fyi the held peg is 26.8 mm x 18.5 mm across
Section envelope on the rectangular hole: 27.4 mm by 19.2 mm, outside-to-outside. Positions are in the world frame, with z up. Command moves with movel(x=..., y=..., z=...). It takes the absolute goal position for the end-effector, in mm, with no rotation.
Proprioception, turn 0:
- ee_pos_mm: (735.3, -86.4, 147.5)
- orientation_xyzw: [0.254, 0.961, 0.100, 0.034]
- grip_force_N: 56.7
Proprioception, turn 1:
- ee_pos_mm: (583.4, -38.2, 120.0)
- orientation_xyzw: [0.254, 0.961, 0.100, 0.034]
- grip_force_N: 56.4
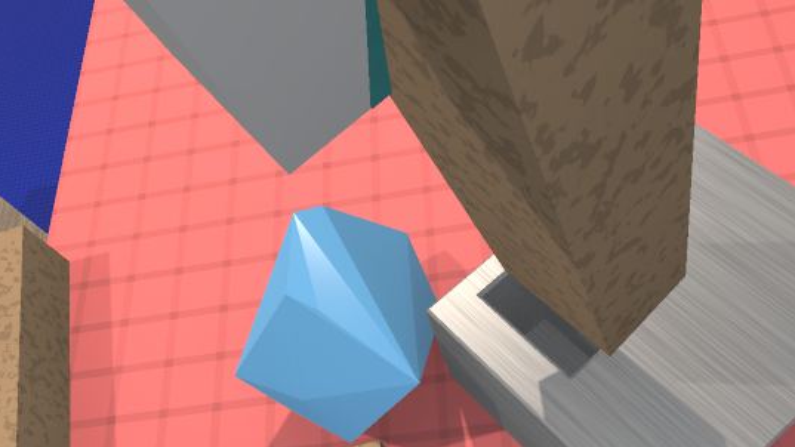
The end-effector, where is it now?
(583.4, -38.2, 120.0)
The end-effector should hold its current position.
movel(x=583.4, y=-38.2, z=120.0)
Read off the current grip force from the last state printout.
56.4 N
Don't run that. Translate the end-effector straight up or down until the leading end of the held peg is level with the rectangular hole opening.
movel(x=583.4, y=-38.2, z=100.9)
